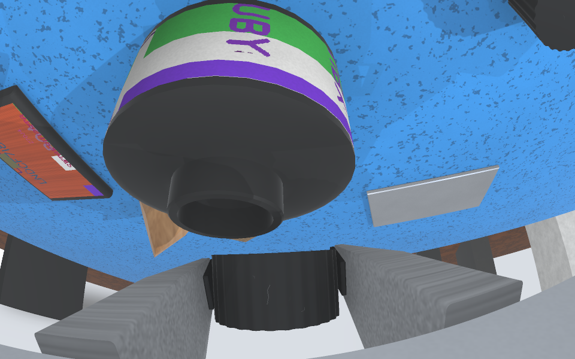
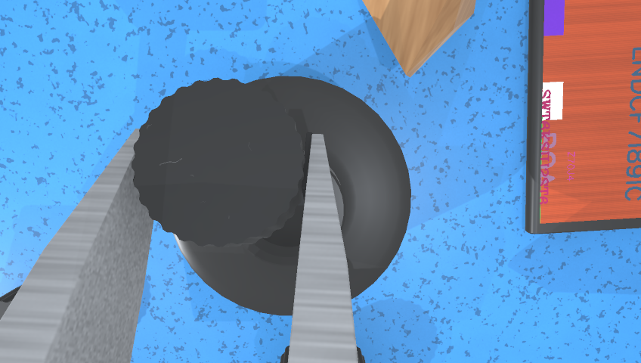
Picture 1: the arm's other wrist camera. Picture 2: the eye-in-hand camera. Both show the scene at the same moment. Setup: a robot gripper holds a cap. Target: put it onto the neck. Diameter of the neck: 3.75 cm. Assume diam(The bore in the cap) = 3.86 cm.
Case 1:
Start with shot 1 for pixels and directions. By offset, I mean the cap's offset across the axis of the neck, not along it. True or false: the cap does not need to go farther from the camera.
True

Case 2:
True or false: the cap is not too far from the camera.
False

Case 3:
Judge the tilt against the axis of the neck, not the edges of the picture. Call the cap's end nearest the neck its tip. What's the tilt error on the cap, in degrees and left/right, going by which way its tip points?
2.8° left

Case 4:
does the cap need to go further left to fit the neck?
yes

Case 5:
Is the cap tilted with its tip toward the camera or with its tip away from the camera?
It's tilted 16.6° with its tip toward the camera.
